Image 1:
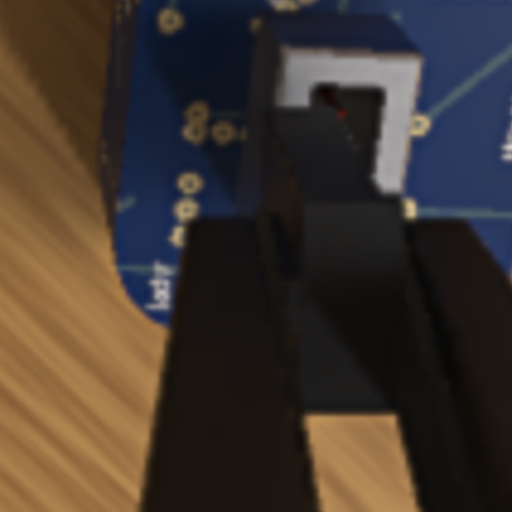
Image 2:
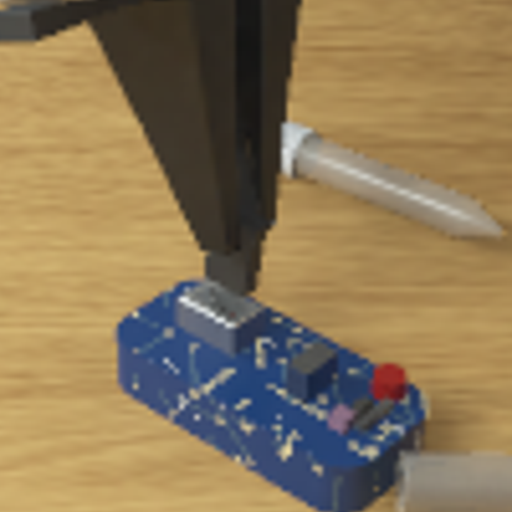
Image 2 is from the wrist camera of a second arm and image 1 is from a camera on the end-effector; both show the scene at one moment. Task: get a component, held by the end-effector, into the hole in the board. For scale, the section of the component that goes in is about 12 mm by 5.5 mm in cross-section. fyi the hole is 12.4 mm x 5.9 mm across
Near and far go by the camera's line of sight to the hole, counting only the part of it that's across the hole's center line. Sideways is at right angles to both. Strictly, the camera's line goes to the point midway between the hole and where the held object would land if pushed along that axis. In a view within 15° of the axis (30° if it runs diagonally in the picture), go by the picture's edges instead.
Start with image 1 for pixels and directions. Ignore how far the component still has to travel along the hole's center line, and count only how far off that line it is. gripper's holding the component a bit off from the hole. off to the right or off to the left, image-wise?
to the left
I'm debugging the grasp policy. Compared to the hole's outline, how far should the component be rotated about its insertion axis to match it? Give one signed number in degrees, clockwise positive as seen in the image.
4°
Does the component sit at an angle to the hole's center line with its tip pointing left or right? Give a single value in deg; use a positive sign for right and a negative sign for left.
1
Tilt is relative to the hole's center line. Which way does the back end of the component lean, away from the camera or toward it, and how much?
Toward the camera, 5 degrees.
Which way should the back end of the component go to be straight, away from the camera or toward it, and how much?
Away from the camera, 5 degrees.
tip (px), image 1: (297, 184)
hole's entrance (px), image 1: (339, 161)
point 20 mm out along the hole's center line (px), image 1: (422, 308)
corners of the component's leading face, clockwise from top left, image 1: (262, 105), (337, 105), (331, 262), (256, 262)
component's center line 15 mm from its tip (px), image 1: (337, 280)
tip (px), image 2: (229, 283)
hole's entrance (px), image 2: (221, 301)
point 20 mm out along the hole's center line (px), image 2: (223, 228)
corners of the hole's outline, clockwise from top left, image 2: (192, 296), (209, 285), (249, 306), (232, 317)
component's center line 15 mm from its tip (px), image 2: (238, 229)
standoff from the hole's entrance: 3 mm
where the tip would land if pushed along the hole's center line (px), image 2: (229, 293)
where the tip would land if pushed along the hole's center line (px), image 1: (288, 167)
